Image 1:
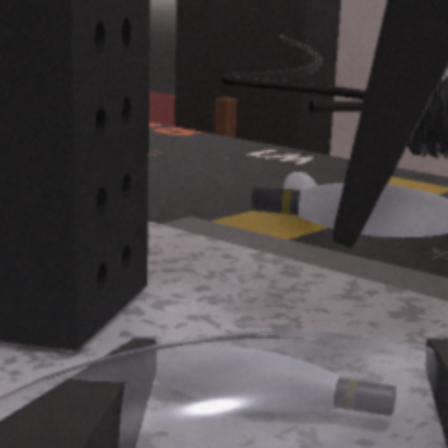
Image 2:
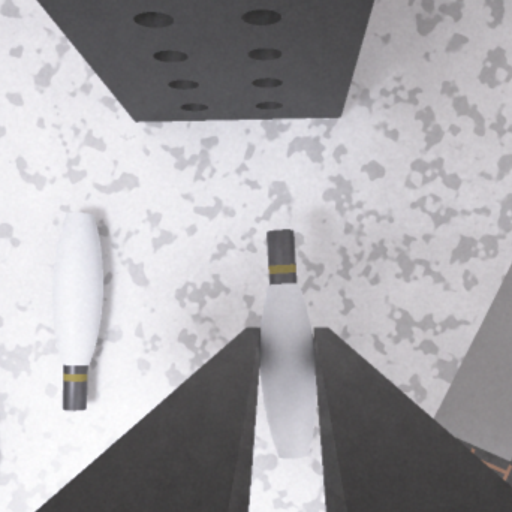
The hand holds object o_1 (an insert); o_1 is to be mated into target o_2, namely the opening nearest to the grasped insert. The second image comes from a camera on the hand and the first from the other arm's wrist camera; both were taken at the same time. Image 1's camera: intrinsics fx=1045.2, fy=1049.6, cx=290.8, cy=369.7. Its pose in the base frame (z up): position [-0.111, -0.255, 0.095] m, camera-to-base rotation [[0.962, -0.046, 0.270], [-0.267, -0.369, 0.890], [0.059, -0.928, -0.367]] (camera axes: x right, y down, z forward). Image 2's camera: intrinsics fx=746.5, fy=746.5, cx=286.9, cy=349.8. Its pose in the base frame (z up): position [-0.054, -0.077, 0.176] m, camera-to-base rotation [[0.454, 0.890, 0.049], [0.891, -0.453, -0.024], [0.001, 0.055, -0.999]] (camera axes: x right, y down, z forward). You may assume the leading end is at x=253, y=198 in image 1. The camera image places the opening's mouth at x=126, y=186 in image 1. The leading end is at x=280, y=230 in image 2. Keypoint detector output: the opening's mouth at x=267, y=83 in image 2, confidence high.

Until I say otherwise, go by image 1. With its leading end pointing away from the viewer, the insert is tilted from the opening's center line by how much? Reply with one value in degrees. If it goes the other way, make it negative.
-2
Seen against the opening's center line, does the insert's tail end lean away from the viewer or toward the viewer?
away
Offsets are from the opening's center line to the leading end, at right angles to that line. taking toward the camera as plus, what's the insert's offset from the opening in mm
-1.5 mm
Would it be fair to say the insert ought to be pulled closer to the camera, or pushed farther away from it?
pulled
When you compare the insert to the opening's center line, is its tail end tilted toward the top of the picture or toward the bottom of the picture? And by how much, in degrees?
0 degrees
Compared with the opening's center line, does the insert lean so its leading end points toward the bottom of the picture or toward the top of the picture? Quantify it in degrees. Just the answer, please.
0 degrees
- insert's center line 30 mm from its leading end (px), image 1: x=419, y=213
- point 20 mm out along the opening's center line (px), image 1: x=232, y=196
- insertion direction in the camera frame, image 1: [-0.98, -0.12, 0.14]
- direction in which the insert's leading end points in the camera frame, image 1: [-0.99, -0.11, 0.11]
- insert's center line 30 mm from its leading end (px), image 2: x=291, y=414
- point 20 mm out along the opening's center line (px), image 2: x=270, y=209
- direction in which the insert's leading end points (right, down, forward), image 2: [-0.06, -1.00, -0.06]
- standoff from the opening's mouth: 23.5 mm
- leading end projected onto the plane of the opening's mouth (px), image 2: x=276, y=83
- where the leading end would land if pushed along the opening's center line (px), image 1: x=129, y=186
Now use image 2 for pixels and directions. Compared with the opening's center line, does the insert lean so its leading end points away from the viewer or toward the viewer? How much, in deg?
0 degrees
